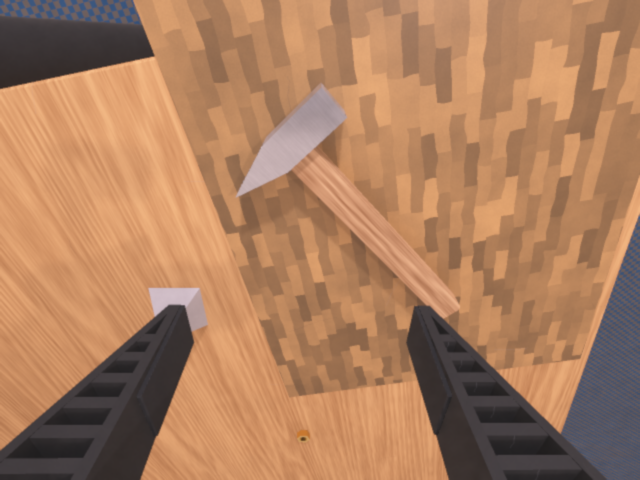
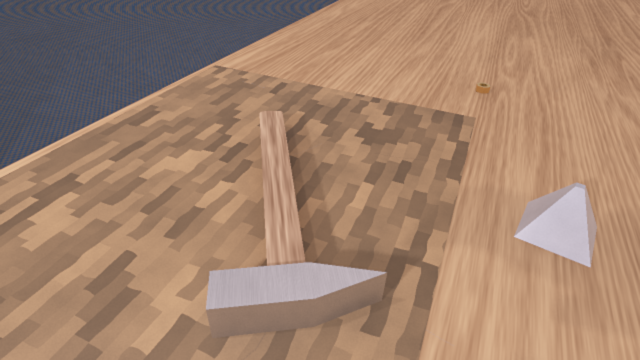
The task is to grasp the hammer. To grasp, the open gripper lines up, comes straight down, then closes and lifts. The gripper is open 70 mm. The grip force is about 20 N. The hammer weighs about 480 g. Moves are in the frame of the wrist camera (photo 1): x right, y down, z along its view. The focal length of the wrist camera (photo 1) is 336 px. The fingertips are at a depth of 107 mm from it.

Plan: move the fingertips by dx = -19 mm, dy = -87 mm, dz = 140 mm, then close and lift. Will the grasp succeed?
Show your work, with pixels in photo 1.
Open fingertips: [238, 158] and [333, 159]
Their height above the table: 22 mm
Way in: clear.
The fingers overlap it by 4 mm from their tips.
Width at the pads: 44 mm
Once gripped, the pads press on it about 10° from head-on.
Weight: about 480 g
Center of mass: [305, 154], 21 mm horizontally from the middle of where it's gripped
The pads can hold that.
Answer: Yes

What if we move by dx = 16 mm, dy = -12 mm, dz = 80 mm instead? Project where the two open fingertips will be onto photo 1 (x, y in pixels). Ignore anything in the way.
[274, 267] and [399, 267]

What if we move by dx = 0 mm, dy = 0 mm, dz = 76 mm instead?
[244, 288] and [372, 289]

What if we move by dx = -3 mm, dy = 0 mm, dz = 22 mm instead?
[206, 309] and [387, 309]

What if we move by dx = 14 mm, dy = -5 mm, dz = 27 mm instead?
[250, 295] and [426, 296]
